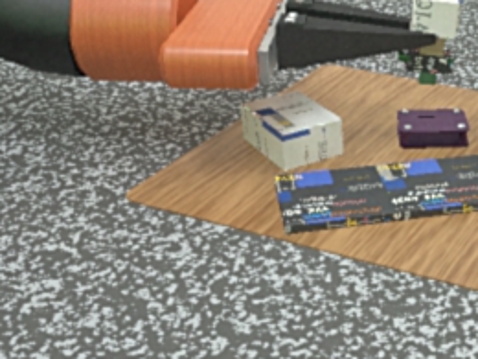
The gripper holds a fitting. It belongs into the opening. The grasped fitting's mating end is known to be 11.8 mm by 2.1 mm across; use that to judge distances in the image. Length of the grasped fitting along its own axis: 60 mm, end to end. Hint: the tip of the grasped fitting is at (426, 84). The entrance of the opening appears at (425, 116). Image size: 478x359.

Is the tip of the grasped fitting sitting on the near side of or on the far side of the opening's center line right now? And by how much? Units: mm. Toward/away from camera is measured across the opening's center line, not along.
Can't tell exactly from this view: somewhere between 19.0 mm to the near side and 5.0 mm to the near side. A closer look or another angle would help.
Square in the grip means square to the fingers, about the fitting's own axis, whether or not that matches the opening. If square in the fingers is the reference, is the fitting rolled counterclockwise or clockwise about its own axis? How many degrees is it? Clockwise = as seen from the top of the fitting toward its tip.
Unclear from this view: somewhere between 13.0 deg clockwise and 36.0 deg counterclockwise. I'd look again from closer, or from another side.
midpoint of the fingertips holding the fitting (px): (436, 34)
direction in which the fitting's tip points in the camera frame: [-0.14, 0.87, 0.47]
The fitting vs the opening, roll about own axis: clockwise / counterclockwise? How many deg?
Can't tell exactly from this view: somewhere between 31.0 deg clockwise and 18.0 deg counterclockwise. I'd look again from closer, or from another side.
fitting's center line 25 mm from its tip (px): (431, 49)
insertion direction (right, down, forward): [-0.03, 0.88, 0.48]
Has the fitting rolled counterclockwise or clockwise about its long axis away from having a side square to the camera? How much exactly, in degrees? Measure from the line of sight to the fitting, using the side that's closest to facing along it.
Unclear from this view: somewhere between 11.0 deg clockwise and 39.0 deg counterclockwise. A closer look or another angle would help.
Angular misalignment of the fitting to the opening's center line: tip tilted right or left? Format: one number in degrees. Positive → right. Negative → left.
-6.2
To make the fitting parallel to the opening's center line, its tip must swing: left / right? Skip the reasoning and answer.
right
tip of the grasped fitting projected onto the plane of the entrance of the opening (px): (425, 122)
